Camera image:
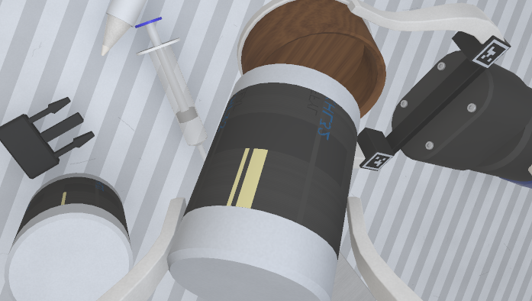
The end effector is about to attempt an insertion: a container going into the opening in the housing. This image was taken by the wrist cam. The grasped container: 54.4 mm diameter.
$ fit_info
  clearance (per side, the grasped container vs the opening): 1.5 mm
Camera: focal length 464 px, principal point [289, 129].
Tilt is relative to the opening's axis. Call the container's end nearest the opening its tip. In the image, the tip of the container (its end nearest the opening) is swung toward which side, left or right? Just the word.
right
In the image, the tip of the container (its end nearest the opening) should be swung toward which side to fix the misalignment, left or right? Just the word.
left
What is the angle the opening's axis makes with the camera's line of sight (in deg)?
43
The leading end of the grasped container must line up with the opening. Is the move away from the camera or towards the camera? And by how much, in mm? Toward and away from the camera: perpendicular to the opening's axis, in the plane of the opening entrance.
8 mm away
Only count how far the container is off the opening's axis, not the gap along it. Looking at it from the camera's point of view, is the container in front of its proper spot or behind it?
front
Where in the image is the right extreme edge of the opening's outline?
[378, 70]
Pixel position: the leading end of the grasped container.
[296, 108]
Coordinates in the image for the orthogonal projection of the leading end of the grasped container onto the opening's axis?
[325, 112]
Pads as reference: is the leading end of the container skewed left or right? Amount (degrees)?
12 degrees right
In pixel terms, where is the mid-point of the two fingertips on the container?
[266, 201]
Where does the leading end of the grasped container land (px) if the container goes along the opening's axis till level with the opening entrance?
[289, 85]
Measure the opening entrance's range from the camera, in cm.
21.1 cm
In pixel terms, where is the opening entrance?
[317, 89]
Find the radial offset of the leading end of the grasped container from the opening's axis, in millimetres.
14
